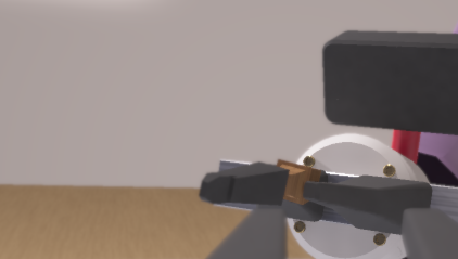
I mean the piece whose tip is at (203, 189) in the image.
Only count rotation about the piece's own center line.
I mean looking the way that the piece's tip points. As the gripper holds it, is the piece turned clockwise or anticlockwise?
anticlockwise

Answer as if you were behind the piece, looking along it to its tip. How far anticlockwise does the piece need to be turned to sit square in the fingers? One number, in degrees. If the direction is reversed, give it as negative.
-8

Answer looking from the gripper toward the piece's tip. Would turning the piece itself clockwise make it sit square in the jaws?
yes
